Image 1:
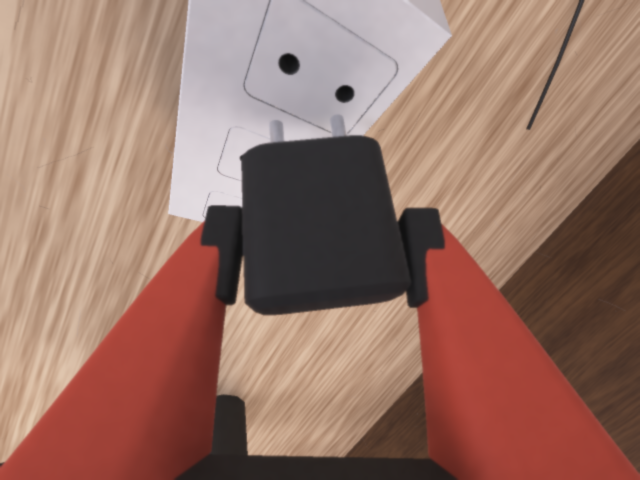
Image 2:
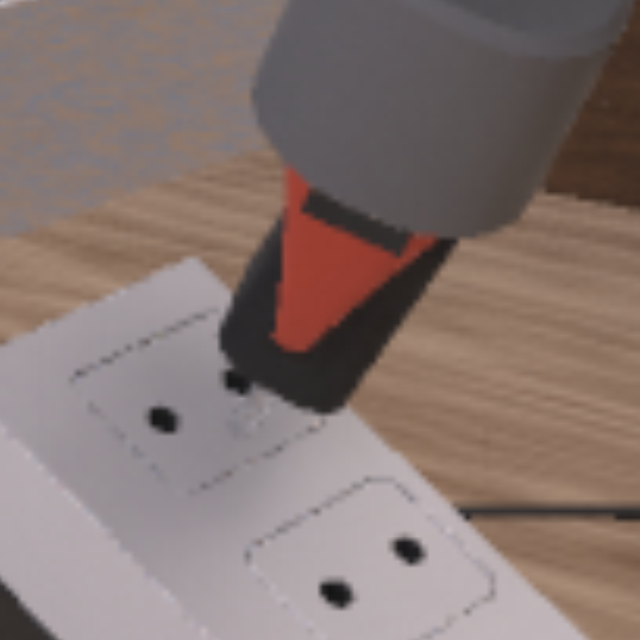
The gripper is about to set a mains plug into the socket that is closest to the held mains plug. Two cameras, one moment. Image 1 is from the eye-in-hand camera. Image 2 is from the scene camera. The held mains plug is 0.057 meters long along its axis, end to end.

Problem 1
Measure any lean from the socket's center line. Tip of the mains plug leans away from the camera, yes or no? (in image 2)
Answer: No
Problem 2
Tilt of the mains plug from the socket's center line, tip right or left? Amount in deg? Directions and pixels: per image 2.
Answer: left, 7°
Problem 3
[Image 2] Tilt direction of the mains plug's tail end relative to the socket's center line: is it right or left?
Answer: right
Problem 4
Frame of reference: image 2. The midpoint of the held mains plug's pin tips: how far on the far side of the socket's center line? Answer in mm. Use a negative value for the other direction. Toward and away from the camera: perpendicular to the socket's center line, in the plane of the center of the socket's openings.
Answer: -3.5
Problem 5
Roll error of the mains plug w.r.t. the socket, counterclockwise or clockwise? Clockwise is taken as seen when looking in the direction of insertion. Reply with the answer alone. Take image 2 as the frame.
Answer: counterclockwise
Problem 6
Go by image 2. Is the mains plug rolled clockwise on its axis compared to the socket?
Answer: no
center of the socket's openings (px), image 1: [318, 80]
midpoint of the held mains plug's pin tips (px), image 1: [306, 121]
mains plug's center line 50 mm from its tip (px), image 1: [325, 278]
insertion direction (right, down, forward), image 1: [0.02, -0.90, 0.44]
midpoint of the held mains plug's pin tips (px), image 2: [250, 399]
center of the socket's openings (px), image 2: [201, 400]
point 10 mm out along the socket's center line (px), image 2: [219, 362]
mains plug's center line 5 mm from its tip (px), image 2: [264, 379]
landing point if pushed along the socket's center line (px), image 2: [235, 431]
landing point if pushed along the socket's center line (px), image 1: [307, 102]
